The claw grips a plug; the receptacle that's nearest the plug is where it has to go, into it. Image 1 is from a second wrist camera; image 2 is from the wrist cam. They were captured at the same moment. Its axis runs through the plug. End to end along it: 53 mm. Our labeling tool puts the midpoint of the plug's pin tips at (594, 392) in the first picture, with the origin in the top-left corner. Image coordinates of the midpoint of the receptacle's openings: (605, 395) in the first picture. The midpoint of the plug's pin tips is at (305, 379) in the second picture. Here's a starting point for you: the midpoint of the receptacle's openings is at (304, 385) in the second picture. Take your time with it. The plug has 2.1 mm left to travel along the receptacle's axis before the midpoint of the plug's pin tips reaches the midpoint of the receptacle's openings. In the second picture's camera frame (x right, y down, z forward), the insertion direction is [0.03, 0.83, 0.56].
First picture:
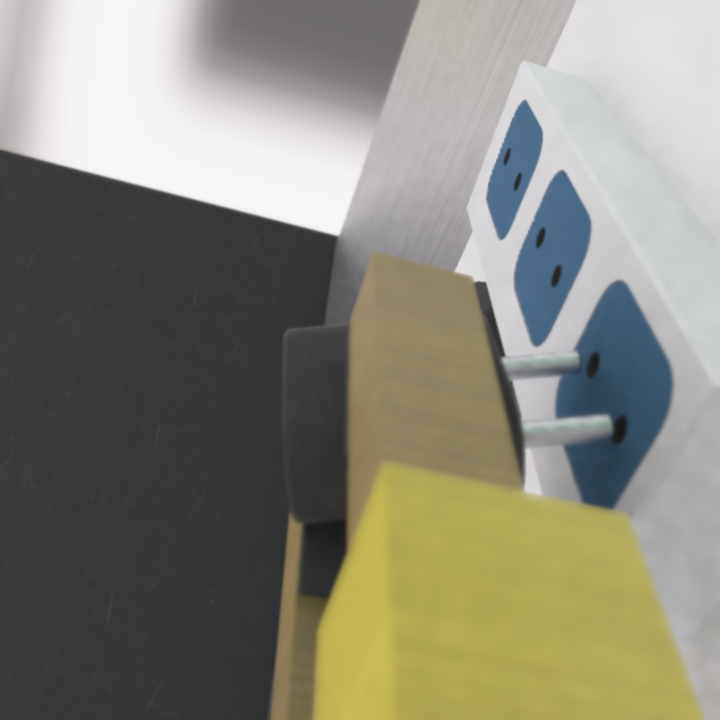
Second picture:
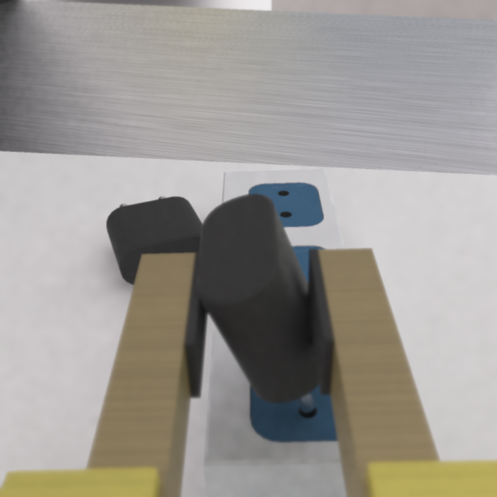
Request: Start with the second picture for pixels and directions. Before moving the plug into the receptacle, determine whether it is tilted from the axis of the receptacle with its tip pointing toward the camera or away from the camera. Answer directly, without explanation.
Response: away
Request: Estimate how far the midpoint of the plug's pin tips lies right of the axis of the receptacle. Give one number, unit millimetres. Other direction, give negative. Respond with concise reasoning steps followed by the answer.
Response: Tip at (305, 379), receptacle at (304, 385)
Gap along the axis ≈ 2.1 mm
Pushed straight in, it lands at (304, 385)
Its miss has a component of 0.0 px left
Scale that way ≈ 3.48 px/mm
Offset = 0.0 / 3.48 = 0.0 mm
So: 0.0
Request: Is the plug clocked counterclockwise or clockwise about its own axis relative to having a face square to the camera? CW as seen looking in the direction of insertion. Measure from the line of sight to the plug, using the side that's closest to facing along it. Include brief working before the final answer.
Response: Across its tip, its midline runs from (298, 381) to (312, 378)
Square to the camera, that would run from (298, 383) to (311, 376)
So it's rolled about 15° clockwise
So: clockwise
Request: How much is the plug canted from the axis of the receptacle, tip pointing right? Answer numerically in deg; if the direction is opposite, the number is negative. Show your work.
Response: Tip at (305, 379)
50 mm back along its center line: (240, 251)
If it were straight, that would be at (309, 231)
The difference has a component of 68.1 px left
At about 4.18 px/mm, that's 68.1 / 4.18 = 16.3 mm
Its back end leans asin(16.3 / 50) = 19° that way, so its tip points right
So: 19
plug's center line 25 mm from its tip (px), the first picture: (450, 406)
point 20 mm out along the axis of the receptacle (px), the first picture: (497, 370)
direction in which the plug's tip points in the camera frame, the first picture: [1.00, -0.09, 0.02]
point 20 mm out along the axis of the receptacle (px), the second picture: (306, 333)
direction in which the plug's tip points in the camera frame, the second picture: [0.36, 0.74, 0.57]
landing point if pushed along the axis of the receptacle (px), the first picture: (605, 395)
